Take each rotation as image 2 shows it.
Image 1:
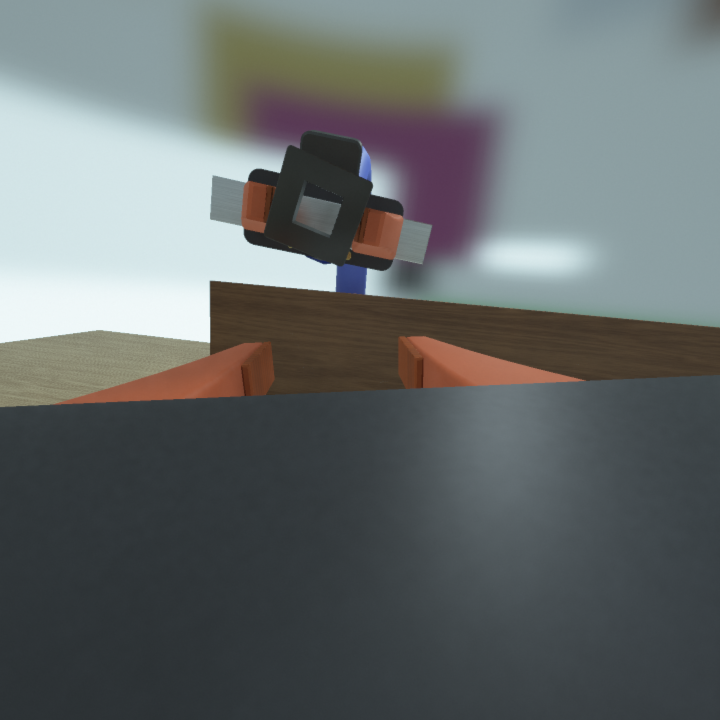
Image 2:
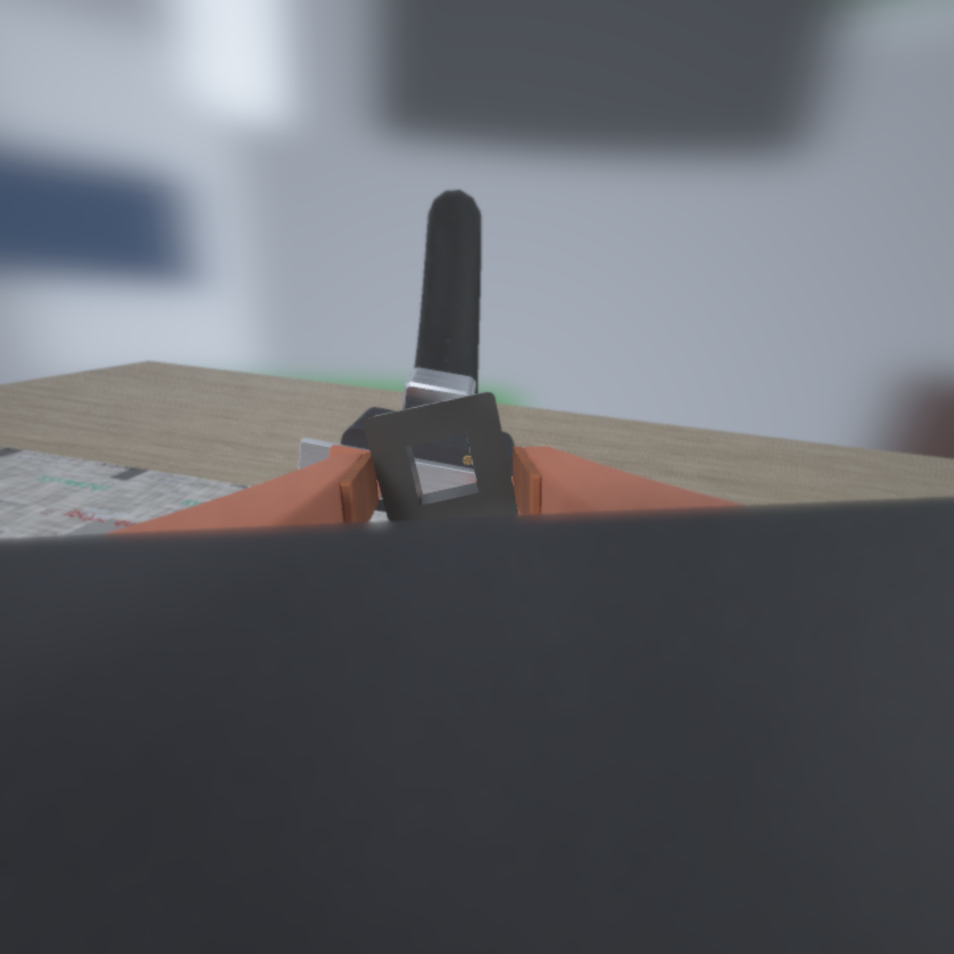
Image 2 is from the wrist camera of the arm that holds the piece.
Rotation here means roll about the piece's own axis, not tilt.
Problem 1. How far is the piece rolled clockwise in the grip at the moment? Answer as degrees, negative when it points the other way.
-10.2
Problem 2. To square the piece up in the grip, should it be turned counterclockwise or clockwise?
clockwise
